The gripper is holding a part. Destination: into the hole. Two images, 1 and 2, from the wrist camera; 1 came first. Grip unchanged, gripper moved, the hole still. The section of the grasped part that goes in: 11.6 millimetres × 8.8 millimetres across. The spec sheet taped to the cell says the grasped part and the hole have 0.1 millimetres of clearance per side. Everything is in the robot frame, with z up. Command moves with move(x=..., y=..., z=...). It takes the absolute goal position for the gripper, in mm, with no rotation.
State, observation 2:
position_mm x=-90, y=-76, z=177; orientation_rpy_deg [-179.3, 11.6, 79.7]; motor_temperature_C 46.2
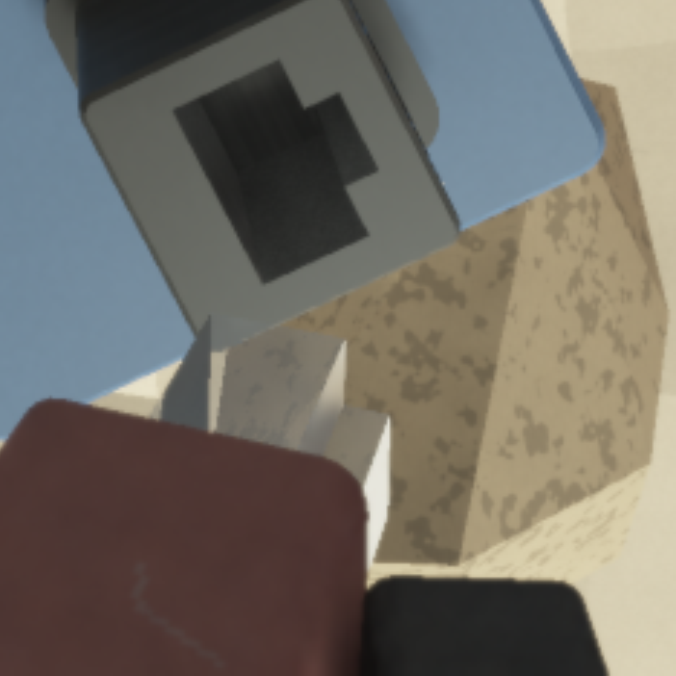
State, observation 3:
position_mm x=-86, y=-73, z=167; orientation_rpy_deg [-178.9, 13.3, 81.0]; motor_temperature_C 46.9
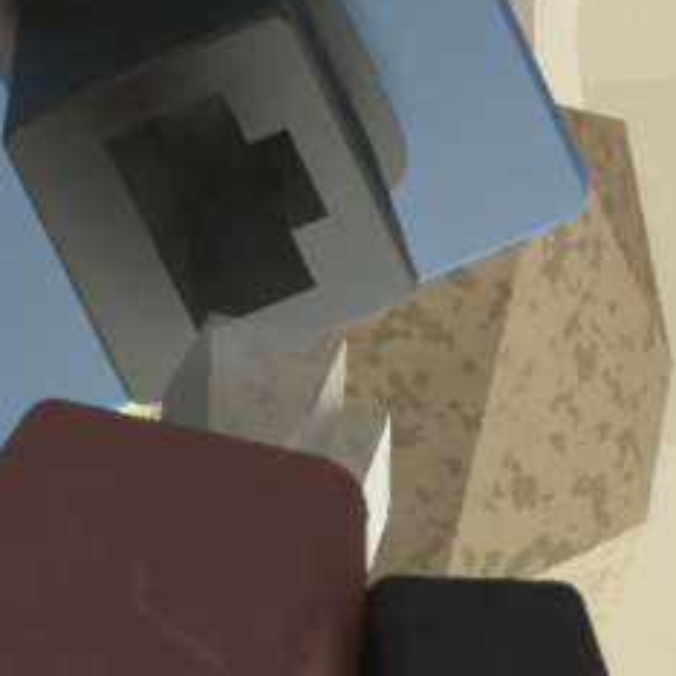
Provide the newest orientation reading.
[-178.9, 13.3, 81.0]

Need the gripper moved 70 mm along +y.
move(x=-86, y=-3, z=167)
